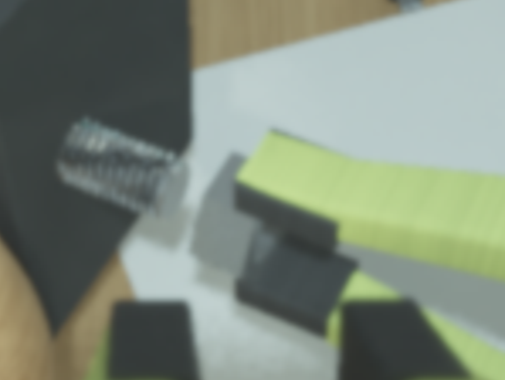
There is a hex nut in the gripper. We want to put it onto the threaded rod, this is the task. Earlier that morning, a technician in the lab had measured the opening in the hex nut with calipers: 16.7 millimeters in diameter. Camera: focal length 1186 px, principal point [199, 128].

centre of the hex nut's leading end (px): [217, 207]
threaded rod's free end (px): [176, 192]
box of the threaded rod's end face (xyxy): [161, 163, 191, 220]
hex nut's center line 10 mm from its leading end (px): [255, 223]
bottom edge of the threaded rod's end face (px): [165, 220]
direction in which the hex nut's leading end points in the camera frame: [-0.88, -0.34, 0.33]
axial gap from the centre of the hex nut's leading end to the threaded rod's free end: 10.7 mm
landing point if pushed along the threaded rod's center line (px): [176, 191]
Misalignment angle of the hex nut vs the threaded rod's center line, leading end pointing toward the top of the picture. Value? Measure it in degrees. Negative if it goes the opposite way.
0
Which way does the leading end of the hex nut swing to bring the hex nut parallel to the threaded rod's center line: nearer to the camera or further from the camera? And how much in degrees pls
0 degrees
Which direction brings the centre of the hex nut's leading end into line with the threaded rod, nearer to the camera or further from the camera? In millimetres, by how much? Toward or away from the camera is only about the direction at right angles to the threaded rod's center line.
Hard to tell from this view: somewhere between 7.0 mm nearer and 4.0 mm further. I'd look again from closer, or from another side.
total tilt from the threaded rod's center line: 0 degrees
